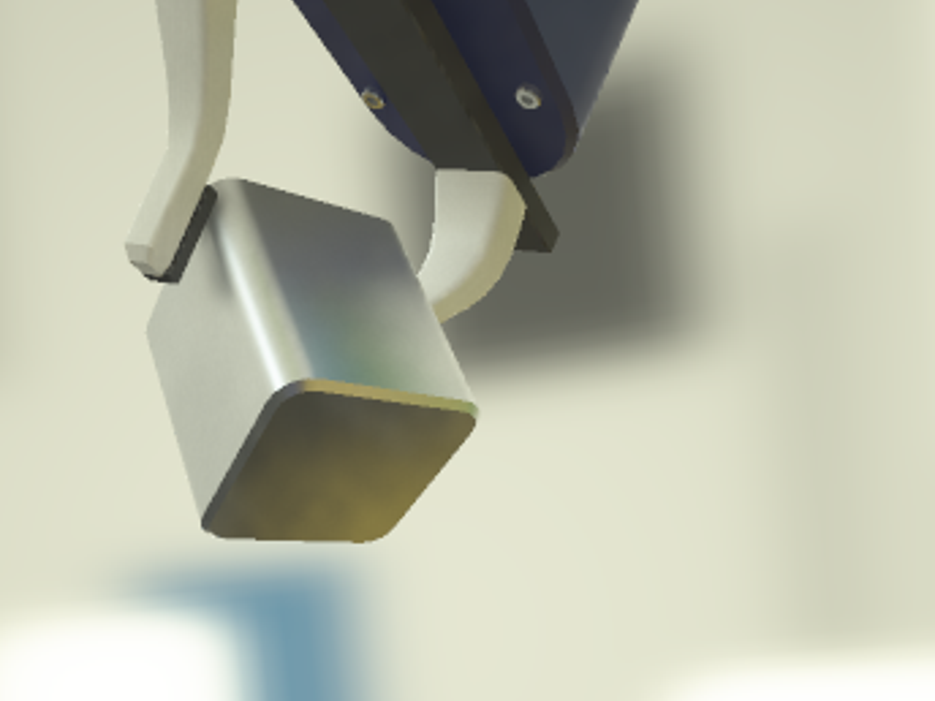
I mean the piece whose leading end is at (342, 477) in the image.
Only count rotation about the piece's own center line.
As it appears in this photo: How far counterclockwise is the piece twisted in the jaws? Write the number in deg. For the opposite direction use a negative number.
29
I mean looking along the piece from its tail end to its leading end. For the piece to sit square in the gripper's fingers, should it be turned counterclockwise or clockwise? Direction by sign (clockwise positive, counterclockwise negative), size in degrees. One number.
-29
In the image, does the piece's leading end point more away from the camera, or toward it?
toward
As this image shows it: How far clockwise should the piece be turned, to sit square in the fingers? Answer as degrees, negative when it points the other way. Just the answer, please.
29
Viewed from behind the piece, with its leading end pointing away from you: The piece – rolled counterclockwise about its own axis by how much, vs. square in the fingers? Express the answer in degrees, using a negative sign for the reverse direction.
-29
